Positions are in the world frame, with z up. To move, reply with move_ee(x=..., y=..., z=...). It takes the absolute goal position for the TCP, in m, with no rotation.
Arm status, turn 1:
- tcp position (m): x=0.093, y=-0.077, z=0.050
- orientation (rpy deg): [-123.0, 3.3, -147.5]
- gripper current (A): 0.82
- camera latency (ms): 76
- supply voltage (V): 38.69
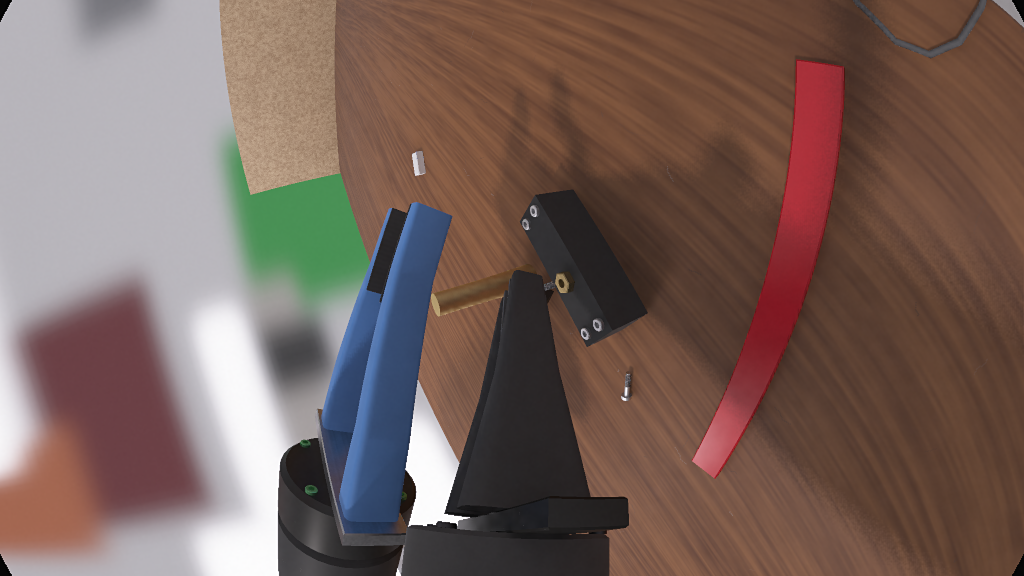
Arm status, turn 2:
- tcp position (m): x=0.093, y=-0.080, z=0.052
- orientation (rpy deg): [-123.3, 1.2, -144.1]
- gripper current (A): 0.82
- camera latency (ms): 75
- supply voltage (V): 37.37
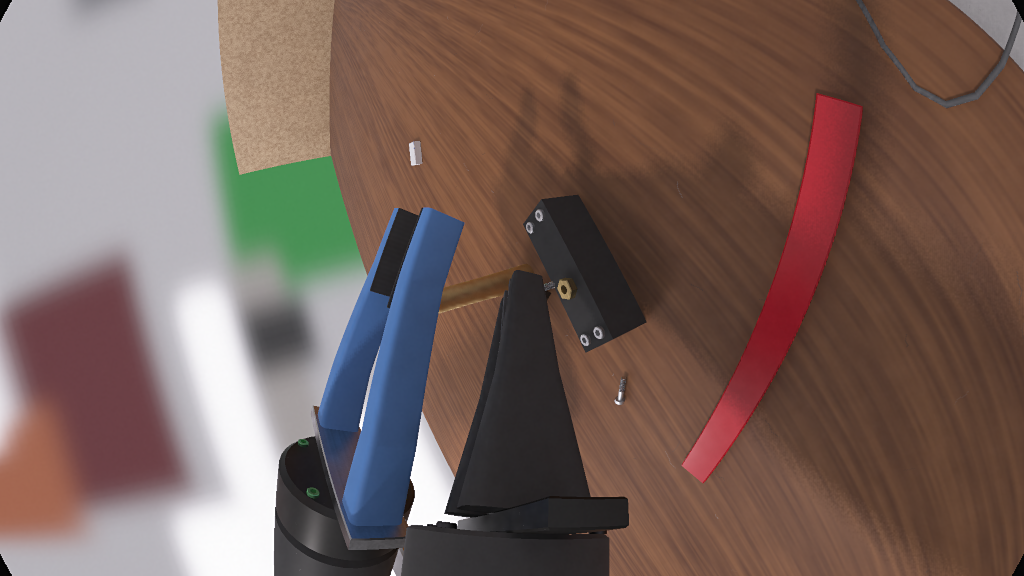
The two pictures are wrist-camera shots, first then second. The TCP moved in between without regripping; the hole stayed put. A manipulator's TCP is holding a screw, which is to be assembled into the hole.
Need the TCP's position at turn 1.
x=0.093, y=-0.077, z=0.050
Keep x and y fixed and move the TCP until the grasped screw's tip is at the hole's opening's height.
move_ee(x=0.093, y=-0.080, z=0.043)
